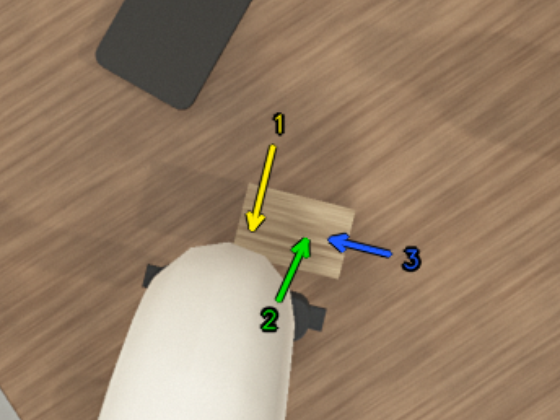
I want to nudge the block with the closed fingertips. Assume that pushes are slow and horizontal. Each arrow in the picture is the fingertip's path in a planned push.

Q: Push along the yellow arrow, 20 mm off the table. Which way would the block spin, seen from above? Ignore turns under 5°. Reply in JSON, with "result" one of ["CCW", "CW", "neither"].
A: {"result": "CCW"}
